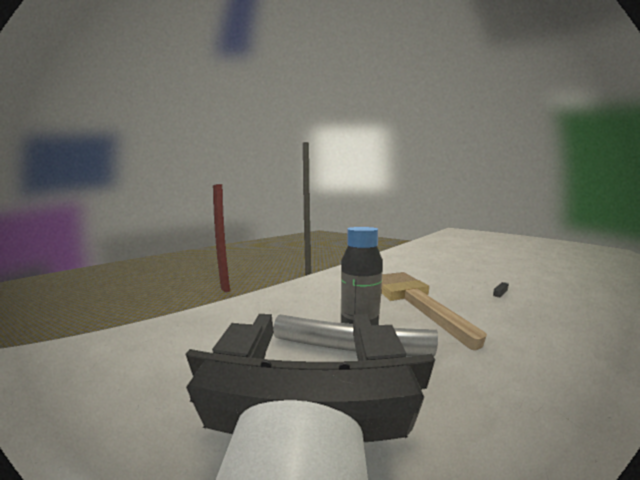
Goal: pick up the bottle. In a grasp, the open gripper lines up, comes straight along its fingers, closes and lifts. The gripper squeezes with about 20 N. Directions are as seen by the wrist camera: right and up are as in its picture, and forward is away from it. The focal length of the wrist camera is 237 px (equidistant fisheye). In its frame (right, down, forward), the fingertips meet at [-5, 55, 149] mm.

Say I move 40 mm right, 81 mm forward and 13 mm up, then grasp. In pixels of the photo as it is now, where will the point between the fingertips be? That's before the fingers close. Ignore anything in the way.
[355, 283]

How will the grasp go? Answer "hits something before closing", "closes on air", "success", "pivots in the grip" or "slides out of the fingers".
success
